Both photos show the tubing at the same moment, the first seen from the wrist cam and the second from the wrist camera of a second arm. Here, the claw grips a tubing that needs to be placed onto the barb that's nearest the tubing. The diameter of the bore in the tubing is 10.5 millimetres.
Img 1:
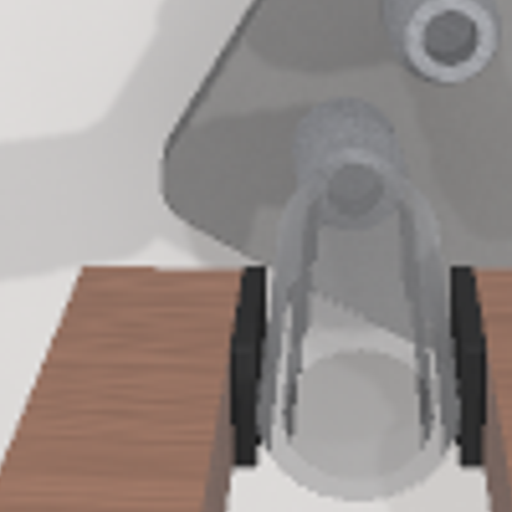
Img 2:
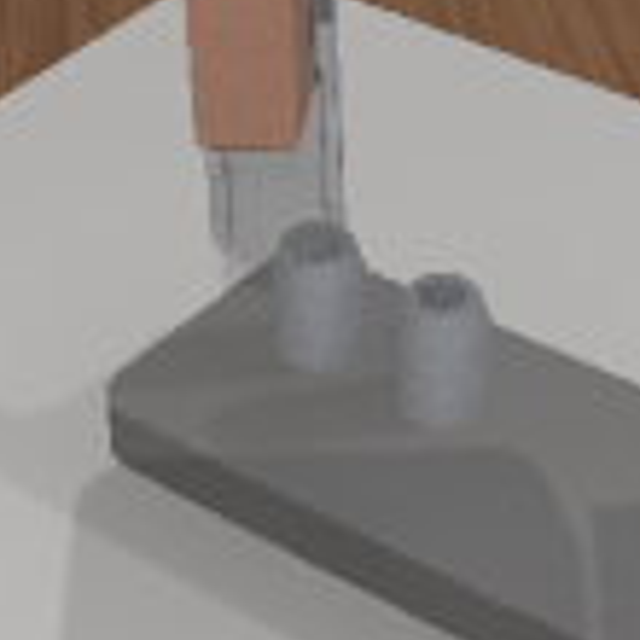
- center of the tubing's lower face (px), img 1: [358, 237]
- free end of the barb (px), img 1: [355, 190]
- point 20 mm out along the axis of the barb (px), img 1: [372, 267]
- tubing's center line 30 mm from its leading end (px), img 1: [358, 380]
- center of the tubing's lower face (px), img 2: [278, 232]
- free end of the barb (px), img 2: [317, 241]
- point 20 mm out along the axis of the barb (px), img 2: [313, 81]
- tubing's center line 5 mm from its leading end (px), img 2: [276, 191]
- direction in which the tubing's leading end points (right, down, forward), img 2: [0.08, 0.92, 0.38]
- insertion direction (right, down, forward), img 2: [0.07, 0.89, 0.45]
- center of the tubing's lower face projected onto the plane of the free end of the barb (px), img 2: [279, 241]
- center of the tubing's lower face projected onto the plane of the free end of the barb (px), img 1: [357, 232]
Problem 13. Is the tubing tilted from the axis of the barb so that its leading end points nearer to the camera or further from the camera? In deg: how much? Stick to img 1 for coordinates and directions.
nearer, 1°
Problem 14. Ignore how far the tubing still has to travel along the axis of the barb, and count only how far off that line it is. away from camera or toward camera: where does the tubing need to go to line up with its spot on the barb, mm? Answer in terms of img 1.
toward camera, 4.0 mm
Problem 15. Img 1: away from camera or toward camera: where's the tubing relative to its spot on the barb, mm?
away from camera, 4.0 mm
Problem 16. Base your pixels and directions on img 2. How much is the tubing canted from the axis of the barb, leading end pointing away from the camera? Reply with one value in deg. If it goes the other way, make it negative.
-4
